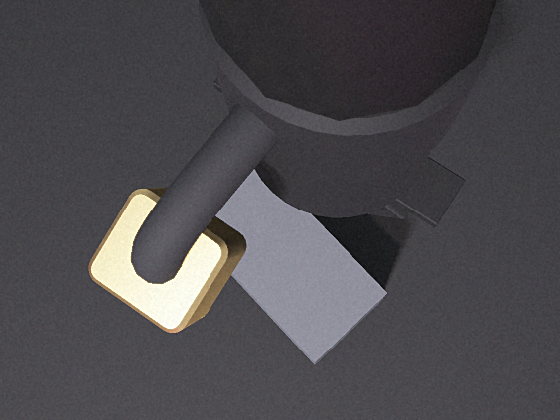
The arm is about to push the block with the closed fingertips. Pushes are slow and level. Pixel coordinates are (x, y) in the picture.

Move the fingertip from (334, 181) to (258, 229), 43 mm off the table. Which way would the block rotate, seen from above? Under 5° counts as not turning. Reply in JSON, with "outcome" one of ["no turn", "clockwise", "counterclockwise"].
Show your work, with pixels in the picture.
In the picture, it goes mostly left.
The center of mass is at (288, 266). Projected to the push's height, it's at (287, 260).
The push's line passes above the center of mass.
Pushing left, above the center of mass, turns it counterclockwise.
Answer: {"outcome": "counterclockwise"}
